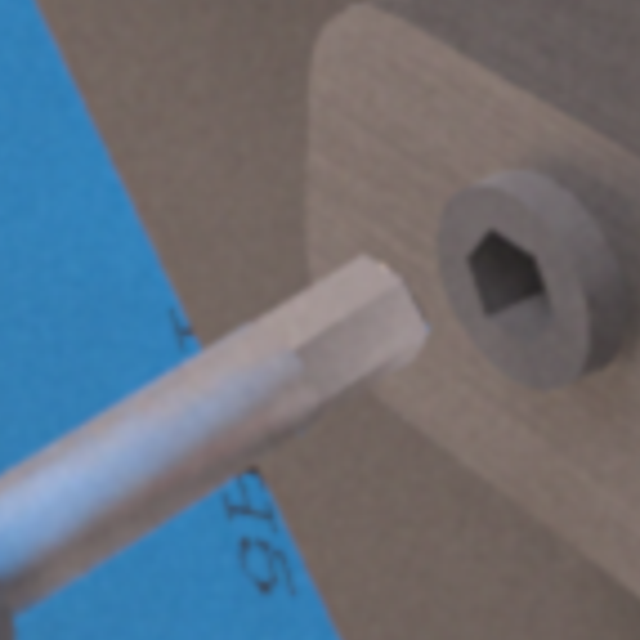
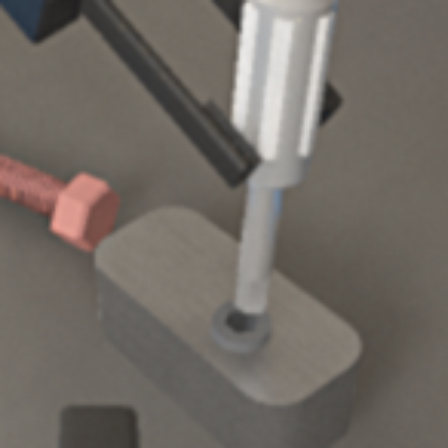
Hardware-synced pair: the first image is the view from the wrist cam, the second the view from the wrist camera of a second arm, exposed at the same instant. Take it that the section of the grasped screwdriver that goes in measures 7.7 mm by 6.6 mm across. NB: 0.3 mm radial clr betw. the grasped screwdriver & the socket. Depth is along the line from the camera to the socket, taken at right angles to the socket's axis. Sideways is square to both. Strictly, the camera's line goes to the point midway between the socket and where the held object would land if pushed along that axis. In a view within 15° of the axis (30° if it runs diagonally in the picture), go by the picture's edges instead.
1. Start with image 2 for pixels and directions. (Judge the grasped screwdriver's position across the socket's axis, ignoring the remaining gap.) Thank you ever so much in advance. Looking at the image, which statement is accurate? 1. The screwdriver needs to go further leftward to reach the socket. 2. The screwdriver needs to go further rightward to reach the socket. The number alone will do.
1
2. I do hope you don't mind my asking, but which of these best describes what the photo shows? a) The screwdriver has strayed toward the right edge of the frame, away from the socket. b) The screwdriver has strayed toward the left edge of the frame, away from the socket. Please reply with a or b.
a
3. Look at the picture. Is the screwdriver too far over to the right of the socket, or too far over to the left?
right
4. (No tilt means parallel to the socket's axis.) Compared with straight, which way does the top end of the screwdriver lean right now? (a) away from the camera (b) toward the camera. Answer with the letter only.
a
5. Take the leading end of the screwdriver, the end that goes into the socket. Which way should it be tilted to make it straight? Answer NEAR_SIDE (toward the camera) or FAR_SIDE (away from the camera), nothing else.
FAR_SIDE
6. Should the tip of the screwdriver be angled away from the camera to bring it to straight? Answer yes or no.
yes
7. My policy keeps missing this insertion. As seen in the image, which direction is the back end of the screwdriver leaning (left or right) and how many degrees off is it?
Right, 5 degrees
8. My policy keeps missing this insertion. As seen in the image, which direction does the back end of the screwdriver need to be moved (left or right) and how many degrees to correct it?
Left, 5 degrees
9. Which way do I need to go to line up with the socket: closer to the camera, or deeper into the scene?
Deeper into the scene.
